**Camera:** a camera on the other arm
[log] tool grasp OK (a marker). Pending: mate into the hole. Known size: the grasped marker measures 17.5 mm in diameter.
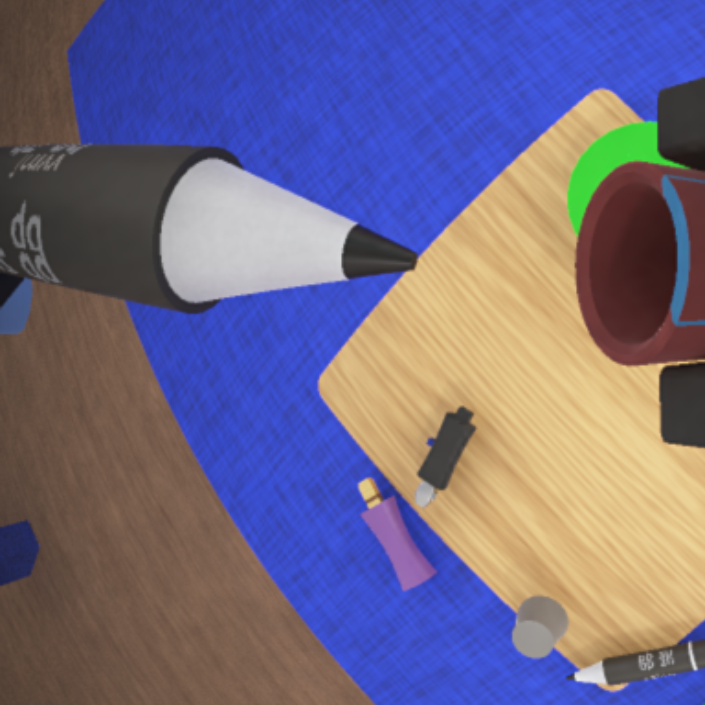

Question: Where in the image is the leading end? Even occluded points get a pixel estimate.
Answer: [414, 261]
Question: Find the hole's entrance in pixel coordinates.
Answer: [621, 263]
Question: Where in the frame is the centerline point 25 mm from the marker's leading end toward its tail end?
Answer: [212, 231]
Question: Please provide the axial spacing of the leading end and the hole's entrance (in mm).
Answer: 22.8
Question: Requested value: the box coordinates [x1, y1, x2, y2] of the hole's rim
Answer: [582, 181, 671, 345]
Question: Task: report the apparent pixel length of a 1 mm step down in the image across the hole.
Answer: 9.1
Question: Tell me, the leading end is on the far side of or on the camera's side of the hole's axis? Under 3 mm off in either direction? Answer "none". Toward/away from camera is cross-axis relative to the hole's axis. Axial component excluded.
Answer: none
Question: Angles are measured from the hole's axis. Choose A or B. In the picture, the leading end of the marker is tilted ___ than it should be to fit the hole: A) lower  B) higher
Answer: A
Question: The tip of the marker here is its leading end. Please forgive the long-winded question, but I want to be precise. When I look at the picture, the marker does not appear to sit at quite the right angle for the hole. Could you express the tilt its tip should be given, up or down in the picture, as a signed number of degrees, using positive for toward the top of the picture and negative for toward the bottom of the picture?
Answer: +9°
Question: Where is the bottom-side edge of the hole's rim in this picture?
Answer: [618, 344]
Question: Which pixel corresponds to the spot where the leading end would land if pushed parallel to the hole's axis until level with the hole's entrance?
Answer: [620, 262]
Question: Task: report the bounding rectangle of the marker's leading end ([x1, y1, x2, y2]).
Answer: [410, 252, 417, 270]
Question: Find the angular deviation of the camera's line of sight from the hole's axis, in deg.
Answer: 58
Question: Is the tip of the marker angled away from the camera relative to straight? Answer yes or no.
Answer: no
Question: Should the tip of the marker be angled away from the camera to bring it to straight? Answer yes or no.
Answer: yes
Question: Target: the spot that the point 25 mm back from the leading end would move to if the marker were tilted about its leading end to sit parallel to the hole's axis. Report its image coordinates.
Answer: [151, 275]
